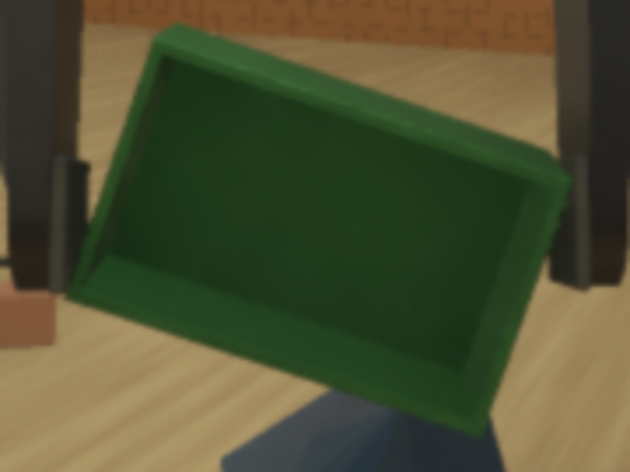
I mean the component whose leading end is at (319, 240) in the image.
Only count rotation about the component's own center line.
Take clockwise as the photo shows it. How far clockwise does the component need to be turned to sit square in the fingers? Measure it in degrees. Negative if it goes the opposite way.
-18.6
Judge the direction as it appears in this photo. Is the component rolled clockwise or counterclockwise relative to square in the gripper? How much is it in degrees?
Clockwise, 18.6°
